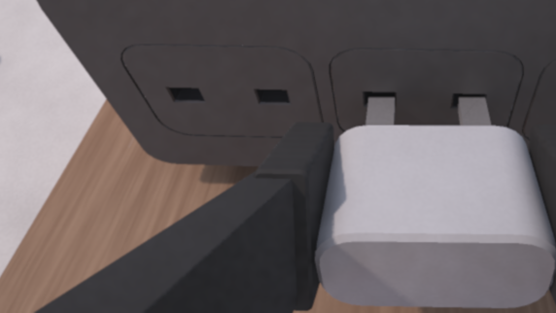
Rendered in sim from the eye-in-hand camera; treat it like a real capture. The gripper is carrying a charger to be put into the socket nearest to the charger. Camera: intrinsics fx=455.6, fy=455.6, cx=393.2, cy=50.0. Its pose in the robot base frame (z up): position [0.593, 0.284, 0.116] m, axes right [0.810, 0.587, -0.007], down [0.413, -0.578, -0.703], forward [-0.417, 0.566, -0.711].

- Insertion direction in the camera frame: [0.03, -0.71, 0.70]
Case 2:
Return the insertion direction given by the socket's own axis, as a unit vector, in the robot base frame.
[-0.56, 0.83, 0.00]
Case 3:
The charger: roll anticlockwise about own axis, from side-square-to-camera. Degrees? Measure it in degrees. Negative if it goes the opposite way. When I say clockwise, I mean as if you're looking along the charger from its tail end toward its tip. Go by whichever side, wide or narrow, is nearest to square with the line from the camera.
-3
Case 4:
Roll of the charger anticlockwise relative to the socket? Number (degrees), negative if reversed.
+1
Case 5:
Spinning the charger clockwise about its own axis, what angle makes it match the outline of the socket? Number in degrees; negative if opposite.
+1
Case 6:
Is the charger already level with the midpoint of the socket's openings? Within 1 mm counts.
Yes
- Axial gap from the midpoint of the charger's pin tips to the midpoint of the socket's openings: 1 mm
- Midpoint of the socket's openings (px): [423, 100]
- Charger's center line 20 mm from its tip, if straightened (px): [428, 175]
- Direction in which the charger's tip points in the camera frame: [0.03, -0.55, 0.83]
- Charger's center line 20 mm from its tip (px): [429, 164]
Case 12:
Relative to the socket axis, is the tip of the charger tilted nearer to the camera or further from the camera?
Further
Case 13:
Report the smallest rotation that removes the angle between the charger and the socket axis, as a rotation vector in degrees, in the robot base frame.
[10, 7, 0]
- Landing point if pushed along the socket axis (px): [426, 100]
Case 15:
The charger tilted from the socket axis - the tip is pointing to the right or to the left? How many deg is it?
Left, 1°
